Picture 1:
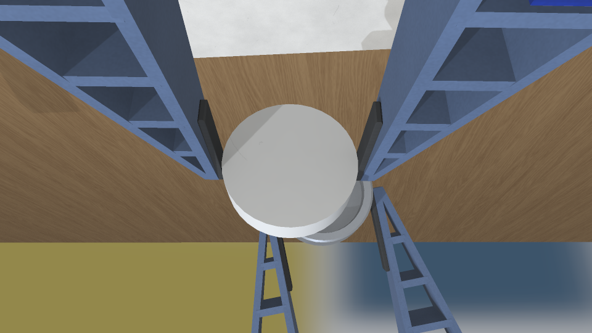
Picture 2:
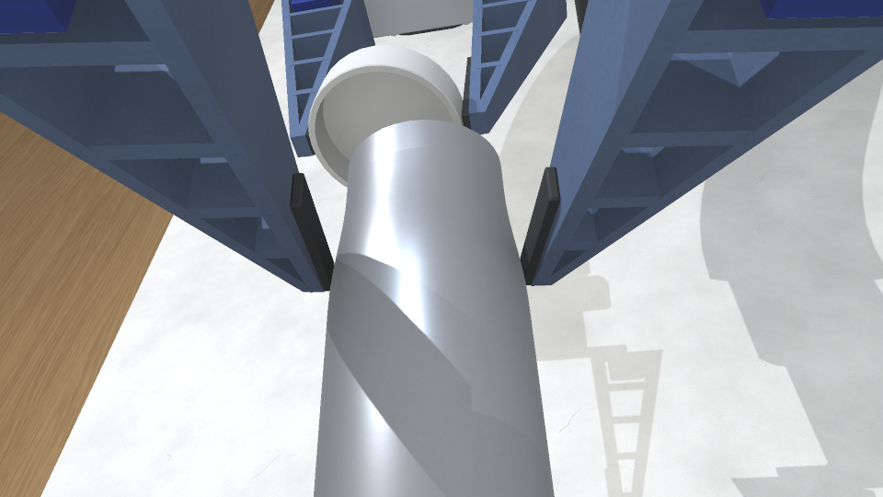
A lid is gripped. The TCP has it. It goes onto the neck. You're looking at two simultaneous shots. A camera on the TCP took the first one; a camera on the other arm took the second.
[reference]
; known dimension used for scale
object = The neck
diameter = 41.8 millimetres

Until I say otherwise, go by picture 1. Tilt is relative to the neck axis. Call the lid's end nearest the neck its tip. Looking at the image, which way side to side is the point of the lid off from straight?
Left
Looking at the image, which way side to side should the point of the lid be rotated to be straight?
Right
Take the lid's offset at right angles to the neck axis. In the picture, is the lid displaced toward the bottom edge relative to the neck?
No
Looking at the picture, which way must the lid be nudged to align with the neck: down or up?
Down
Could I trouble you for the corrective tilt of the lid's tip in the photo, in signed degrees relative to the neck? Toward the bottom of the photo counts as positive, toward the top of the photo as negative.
-16°
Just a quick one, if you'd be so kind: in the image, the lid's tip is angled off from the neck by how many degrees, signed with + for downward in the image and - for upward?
+16°
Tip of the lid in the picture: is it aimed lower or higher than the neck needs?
lower
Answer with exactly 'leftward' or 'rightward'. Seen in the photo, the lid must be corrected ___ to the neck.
rightward
